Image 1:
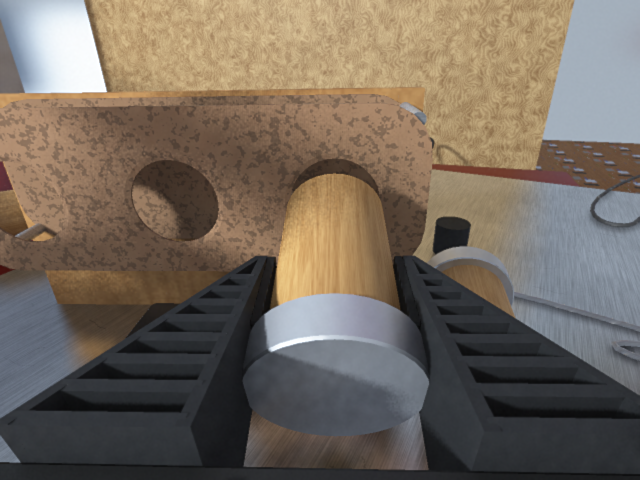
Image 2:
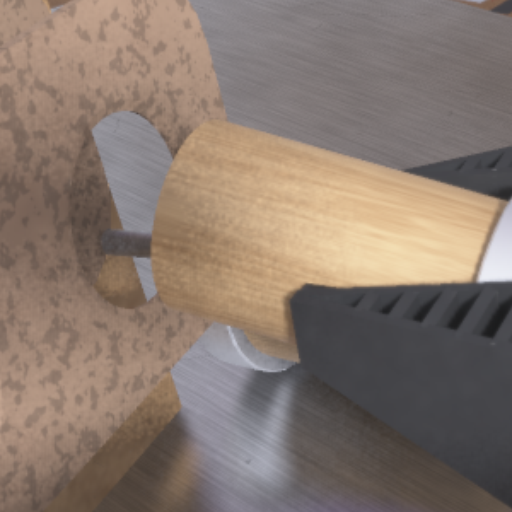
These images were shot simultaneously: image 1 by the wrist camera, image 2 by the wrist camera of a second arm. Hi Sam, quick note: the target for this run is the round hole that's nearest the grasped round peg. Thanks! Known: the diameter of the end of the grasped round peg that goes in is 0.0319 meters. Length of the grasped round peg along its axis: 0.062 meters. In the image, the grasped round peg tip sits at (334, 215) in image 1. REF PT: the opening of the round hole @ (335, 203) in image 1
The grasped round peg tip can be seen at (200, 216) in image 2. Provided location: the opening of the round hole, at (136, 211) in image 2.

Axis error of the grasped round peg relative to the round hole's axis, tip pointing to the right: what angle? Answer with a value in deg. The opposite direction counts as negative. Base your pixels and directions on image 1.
0
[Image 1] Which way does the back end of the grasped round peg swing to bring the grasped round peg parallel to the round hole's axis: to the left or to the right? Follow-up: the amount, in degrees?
0°
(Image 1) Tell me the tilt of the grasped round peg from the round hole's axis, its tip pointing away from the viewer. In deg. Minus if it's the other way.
-13
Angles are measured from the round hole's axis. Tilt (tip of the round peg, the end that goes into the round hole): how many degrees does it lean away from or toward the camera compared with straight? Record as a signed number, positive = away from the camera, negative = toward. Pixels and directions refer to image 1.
-13°
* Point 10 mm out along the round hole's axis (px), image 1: (334, 214)
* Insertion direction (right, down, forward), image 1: [0.04, -0.43, 0.90]
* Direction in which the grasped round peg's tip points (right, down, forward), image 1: [0.03, -0.63, 0.78]
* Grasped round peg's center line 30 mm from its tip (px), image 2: (374, 266)
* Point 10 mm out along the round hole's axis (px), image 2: (190, 215)
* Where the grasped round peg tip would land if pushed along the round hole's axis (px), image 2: (135, 211)
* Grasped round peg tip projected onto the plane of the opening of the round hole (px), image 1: (334, 203)
